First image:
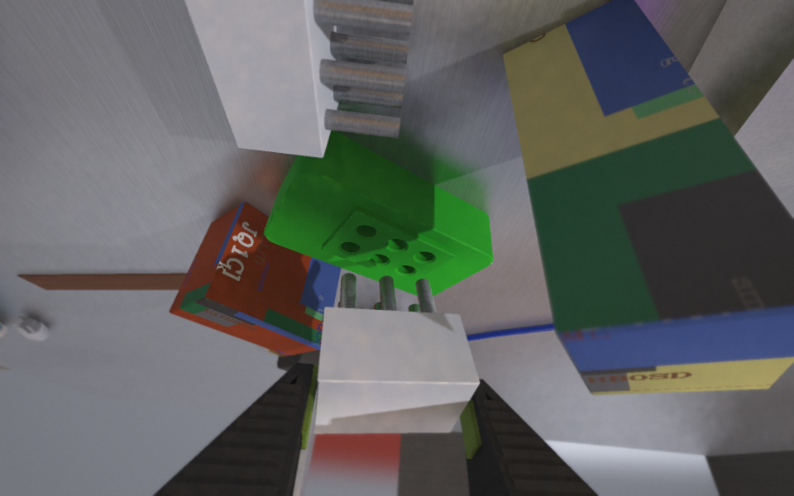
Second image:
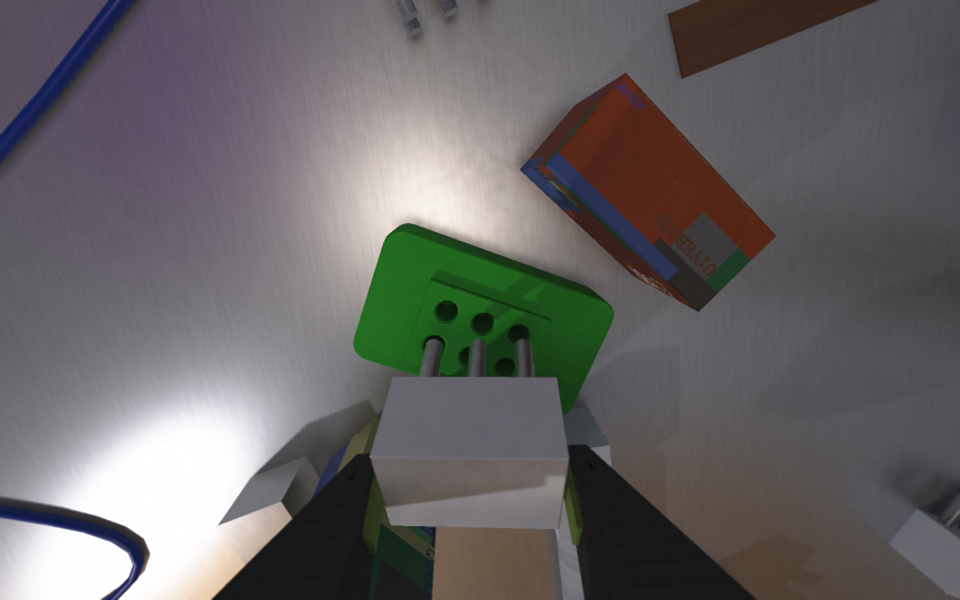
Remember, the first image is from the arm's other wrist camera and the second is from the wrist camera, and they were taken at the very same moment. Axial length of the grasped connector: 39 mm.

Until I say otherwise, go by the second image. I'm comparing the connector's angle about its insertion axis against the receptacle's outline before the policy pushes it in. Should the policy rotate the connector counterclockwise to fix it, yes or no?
No.
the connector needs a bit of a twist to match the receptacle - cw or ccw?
cw
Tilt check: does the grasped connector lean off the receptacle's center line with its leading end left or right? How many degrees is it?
7° right
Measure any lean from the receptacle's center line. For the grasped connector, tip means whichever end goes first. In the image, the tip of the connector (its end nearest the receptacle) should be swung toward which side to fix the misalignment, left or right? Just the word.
left
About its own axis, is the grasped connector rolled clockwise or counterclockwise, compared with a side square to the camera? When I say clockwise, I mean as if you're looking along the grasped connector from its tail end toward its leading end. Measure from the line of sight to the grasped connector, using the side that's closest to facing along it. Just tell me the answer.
counterclockwise
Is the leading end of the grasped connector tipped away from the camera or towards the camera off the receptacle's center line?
towards
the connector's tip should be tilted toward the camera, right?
no
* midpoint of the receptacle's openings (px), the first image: [387, 253]
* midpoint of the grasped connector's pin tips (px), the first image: [383, 294]
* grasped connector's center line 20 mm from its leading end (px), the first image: [387, 344]
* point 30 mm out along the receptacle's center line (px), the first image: [378, 334]
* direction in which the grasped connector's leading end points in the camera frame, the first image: [-0.09, -0.62, 0.78]
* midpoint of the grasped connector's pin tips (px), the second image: [479, 362]
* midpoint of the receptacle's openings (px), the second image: [476, 340]
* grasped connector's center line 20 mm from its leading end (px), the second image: [475, 420]
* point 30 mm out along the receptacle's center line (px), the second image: [482, 385]
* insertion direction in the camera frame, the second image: [-0.05, -0.28, 0.96]
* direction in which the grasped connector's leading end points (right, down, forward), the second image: [0.04, -0.57, 0.82]
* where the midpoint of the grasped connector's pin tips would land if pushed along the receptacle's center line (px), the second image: [476, 340]
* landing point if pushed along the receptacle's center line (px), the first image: [387, 253]
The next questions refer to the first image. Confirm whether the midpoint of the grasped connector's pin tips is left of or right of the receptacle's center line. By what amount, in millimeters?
0.1 mm right
